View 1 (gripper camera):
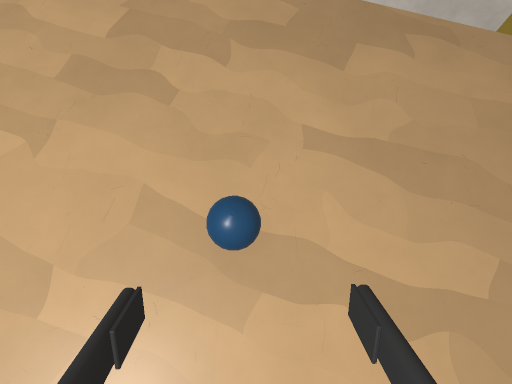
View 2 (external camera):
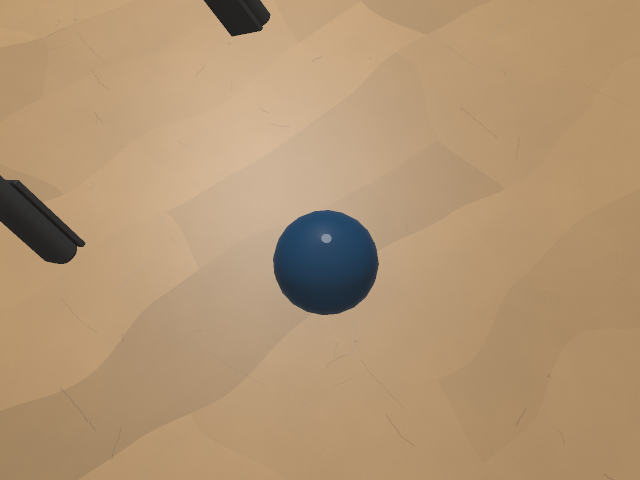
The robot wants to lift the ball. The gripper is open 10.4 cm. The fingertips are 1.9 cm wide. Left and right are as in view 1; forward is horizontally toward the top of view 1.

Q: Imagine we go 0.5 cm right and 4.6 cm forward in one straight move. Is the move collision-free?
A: Yes.
